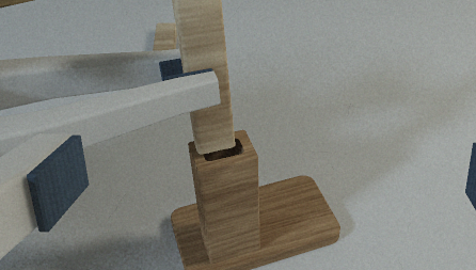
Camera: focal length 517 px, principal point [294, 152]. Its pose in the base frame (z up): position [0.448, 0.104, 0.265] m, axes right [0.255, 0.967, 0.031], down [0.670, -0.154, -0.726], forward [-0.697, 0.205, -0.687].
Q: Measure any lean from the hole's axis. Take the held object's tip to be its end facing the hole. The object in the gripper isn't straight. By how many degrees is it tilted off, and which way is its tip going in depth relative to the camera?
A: 4.3°, tip toward the camera

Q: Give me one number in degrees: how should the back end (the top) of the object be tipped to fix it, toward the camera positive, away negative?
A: +4.3°

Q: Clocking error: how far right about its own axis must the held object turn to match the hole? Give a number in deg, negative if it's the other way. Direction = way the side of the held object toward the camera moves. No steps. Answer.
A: 1.3
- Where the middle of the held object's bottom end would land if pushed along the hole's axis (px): [215, 147]

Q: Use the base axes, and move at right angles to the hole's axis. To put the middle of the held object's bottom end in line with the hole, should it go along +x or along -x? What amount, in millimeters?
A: 2.3 mm +x
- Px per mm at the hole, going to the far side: 1.4

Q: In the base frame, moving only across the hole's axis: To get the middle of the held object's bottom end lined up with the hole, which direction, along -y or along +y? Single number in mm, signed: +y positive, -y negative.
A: 3.3
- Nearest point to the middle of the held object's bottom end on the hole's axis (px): [222, 147]
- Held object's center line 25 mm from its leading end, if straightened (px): [211, 106]

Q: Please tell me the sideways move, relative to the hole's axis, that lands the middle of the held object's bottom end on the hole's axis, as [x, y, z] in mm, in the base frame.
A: [2.3, 3.3, 0.0]
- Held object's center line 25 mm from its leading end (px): [209, 103]

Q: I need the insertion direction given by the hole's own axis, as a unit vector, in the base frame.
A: [0.00, 0.00, -1.00]
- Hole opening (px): [222, 149]
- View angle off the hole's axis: 47.2 degrees
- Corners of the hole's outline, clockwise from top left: [199, 146], [238, 137], [245, 152], [206, 162]
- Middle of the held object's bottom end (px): [215, 145]

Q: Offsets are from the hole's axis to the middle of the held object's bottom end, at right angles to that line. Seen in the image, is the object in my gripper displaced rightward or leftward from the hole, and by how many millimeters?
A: Leftward, 3.5 mm

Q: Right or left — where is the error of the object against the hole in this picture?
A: Left

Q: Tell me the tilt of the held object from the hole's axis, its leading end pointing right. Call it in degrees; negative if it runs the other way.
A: 1.2

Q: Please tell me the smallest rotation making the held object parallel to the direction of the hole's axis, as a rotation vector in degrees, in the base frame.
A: [-1, 4, 0]
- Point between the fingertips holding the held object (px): [210, 74]

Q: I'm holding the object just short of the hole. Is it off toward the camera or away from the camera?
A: It's off away from the camera.

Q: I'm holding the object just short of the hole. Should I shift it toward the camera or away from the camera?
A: I should shift it toward the camera.
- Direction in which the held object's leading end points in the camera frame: [0.00, 0.77, 0.63]
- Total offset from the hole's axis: 4.1 mm
